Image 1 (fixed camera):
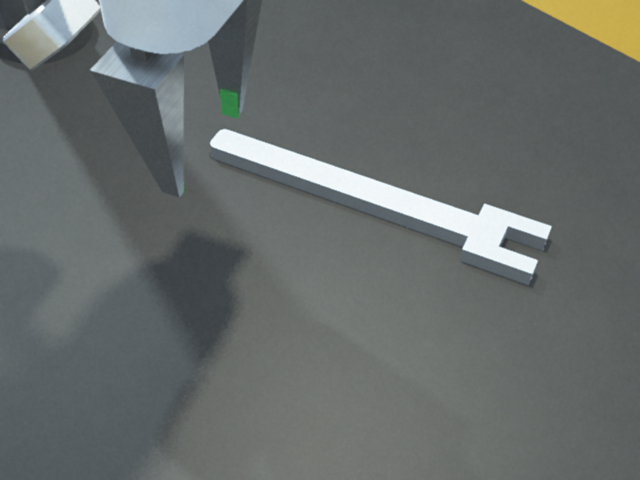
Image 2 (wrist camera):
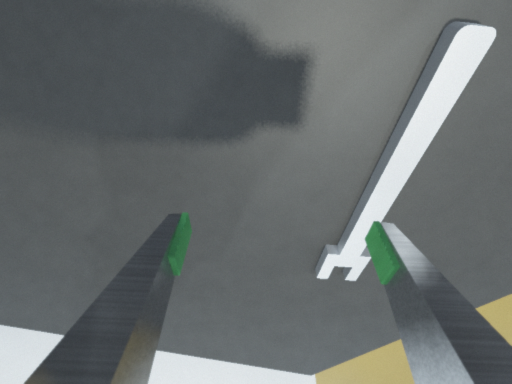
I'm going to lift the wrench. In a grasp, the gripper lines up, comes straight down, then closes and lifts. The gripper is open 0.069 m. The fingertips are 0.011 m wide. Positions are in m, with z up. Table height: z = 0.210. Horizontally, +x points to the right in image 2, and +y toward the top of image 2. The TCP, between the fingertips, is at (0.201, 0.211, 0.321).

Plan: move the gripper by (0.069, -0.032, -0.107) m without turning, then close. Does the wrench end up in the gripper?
No

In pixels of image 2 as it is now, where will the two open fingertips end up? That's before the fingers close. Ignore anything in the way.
(315, 149) and (402, 153)

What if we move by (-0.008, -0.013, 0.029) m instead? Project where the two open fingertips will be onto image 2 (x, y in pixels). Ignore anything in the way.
(155, 310) and (360, 319)

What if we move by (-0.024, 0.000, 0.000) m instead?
(129, 220) and (306, 228)
